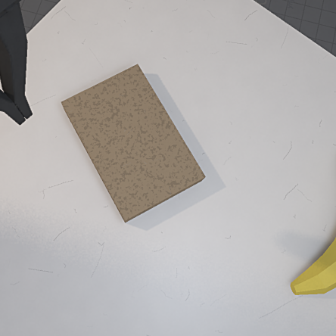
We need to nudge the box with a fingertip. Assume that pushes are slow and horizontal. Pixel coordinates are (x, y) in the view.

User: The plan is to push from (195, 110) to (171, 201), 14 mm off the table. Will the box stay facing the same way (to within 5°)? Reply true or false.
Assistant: false
